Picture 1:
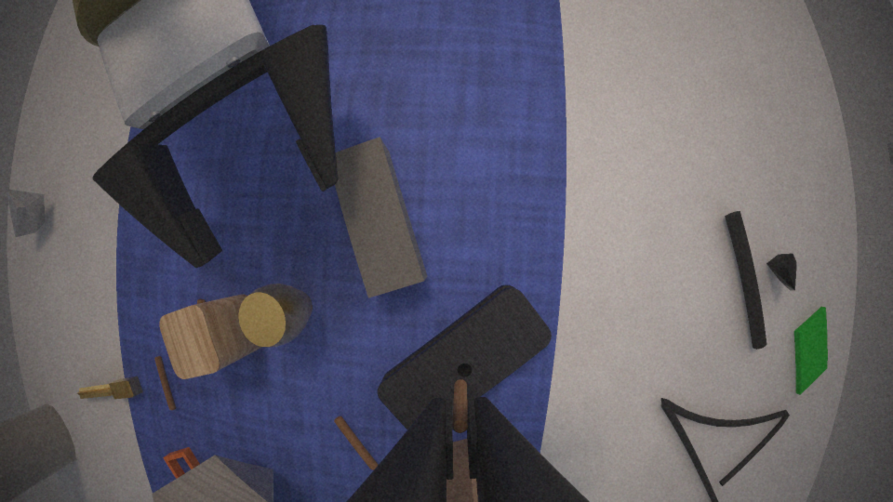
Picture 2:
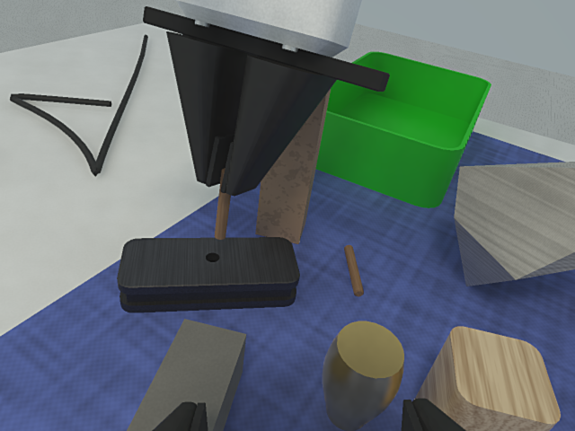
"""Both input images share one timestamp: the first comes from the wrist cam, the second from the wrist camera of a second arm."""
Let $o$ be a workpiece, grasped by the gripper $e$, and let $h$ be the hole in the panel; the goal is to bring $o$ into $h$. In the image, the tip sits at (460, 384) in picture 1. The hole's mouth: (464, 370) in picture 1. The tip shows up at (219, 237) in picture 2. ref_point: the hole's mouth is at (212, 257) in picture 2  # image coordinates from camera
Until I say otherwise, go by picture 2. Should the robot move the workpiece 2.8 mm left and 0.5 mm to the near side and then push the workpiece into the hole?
Not yet. Tilt the workpiece's back end 3° left, pivoting on its tip. Then make that move, and guide it straight in.
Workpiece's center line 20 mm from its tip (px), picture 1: (460, 408)
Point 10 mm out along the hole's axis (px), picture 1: (465, 378)
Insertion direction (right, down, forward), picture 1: [0.01, -0.01, 1.00]
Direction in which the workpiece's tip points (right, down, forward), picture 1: [0.04, -0.06, 1.00]
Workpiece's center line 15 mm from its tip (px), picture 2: (223, 208)
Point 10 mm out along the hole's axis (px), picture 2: (213, 240)
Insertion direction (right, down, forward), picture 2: [-0.12, 0.80, 0.59]
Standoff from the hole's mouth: 11.2 mm
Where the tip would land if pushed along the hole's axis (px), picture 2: (219, 256)
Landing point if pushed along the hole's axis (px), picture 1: (459, 374)
